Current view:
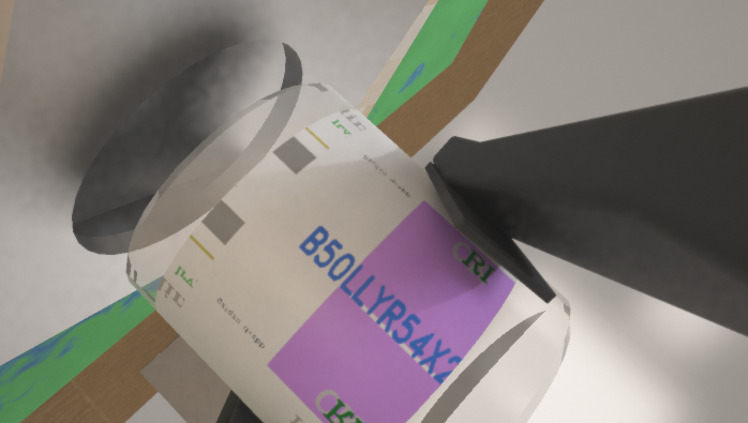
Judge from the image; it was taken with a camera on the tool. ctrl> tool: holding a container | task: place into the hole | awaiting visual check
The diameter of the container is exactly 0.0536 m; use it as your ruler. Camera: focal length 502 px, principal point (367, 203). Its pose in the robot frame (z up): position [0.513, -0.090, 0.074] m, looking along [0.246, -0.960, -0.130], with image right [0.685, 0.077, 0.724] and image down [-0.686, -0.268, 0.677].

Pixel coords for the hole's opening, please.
(203, 154)
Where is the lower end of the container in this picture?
(238, 183)
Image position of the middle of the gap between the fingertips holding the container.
(367, 290)
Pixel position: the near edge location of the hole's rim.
(146, 99)
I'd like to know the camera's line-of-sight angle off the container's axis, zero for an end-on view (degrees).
71°
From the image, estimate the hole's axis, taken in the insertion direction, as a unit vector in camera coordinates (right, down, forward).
[-0.72, -0.68, 0.13]
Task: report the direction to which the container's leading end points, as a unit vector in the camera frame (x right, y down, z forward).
[-0.73, -0.68, 0.13]
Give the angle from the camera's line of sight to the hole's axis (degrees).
66°
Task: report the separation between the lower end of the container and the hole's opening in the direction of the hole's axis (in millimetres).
9 mm
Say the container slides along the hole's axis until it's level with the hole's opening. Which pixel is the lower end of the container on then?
(207, 154)
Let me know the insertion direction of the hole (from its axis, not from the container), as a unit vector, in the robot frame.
[0.00, 0.00, -1.00]
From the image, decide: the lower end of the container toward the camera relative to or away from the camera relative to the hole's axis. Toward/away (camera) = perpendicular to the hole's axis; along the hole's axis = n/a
away
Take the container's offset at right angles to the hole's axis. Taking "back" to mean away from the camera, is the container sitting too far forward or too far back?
too far back
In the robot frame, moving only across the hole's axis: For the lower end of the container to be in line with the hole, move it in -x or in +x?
-x
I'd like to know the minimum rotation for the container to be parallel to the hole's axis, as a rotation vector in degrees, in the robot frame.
[0, 0, 0]
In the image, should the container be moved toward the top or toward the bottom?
Bottom
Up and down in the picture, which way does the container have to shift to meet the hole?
Down
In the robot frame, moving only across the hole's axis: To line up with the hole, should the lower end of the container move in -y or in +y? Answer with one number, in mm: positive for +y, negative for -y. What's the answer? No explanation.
1
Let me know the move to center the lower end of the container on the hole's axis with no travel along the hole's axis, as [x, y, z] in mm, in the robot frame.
[-0.7, 1.1, 0.0]
